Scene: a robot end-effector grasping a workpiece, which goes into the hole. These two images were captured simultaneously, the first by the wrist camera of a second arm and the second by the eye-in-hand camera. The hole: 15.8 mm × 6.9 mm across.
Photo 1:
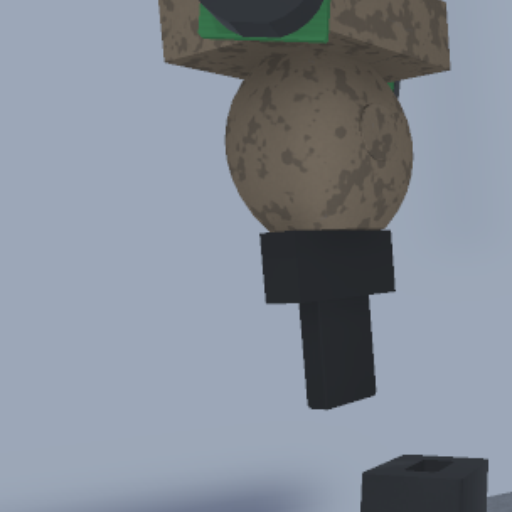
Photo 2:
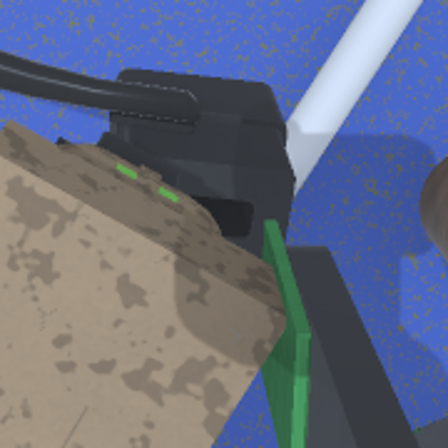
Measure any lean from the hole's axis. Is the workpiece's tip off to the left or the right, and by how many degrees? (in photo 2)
The right, 7.2°

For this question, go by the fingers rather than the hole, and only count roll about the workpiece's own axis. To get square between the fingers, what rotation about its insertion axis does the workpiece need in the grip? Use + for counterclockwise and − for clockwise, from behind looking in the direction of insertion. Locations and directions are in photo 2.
28.2°

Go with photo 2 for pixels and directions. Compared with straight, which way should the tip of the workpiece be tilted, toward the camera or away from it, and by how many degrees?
Toward the camera, 6.7°

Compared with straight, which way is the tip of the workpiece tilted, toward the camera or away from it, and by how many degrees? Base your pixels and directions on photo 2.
Away from the camera, 6.7°

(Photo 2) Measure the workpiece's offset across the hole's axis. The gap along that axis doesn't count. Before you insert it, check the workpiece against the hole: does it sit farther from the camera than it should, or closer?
Closer

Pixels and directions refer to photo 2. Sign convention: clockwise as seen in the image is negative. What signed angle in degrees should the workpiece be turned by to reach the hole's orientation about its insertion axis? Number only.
21.2

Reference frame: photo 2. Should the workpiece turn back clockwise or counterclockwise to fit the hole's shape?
counterclockwise

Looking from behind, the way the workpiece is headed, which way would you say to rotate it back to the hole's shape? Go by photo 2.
Counterclockwise.

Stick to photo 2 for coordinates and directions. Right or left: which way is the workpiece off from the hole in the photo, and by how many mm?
Left, 10.2 mm
